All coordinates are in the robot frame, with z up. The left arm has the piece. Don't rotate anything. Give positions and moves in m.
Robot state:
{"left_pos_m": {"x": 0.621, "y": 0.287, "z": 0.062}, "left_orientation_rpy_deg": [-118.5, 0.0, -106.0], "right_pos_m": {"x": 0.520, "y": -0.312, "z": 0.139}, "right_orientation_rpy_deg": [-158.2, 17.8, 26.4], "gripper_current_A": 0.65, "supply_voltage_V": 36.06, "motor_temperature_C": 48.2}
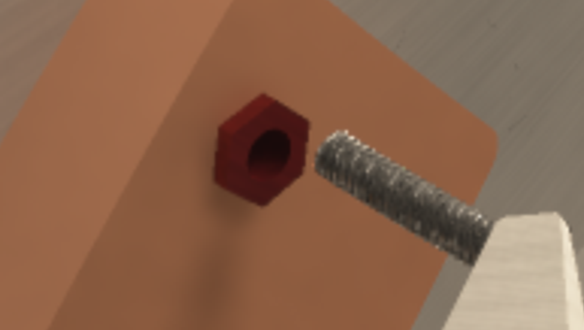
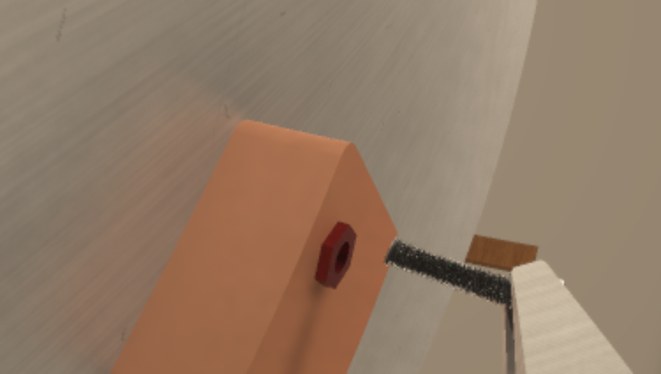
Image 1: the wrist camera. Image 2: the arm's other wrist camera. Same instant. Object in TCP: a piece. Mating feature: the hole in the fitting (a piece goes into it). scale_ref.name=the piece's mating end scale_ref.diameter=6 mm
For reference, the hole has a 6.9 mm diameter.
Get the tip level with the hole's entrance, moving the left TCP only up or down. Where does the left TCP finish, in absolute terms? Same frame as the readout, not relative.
{"x": 0.621, "y": 0.287, "z": 0.053}
